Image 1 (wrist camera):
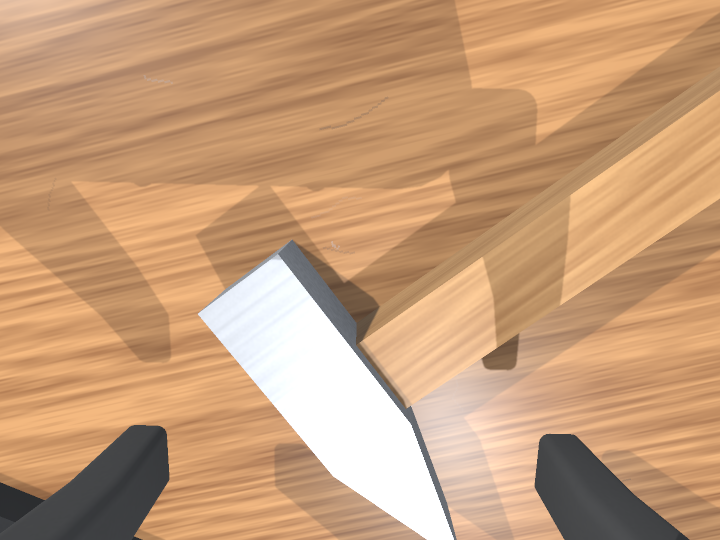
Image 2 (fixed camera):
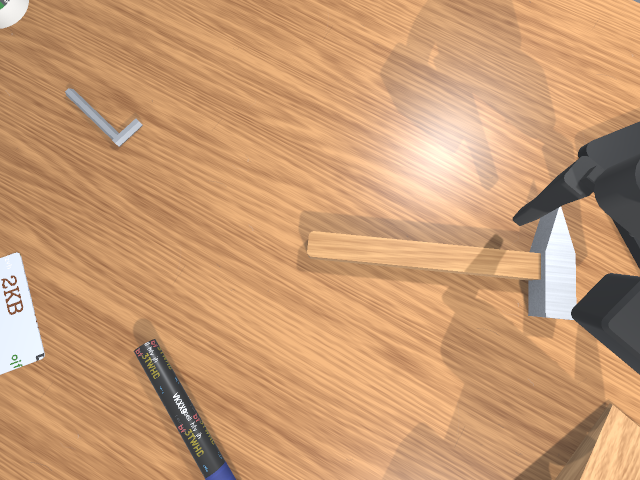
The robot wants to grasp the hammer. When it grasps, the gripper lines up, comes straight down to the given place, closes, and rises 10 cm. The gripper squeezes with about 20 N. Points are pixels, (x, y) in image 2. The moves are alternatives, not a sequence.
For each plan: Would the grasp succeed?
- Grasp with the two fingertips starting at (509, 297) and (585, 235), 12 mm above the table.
Yes.
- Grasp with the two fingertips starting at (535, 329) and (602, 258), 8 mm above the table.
No.
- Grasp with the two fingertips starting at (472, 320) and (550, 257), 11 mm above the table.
No.
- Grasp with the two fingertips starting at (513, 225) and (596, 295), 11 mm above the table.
Yes.
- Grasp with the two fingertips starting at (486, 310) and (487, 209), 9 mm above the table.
Yes.
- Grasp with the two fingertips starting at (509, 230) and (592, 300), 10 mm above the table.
Yes.
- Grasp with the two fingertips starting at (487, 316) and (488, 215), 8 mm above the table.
Yes.
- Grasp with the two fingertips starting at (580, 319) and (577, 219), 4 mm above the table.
No.
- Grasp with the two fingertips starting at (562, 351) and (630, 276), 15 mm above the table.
No.
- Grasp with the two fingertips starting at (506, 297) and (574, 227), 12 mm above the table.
Yes.
